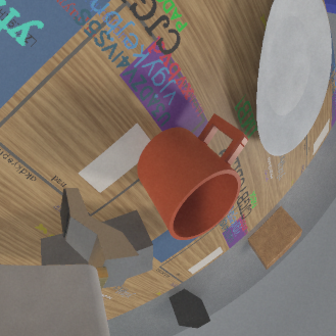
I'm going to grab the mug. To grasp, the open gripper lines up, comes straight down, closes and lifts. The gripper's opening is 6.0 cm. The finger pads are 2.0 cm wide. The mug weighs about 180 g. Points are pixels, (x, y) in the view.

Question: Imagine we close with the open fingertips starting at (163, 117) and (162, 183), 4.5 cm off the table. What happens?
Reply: A finger hits the mug on the way in.
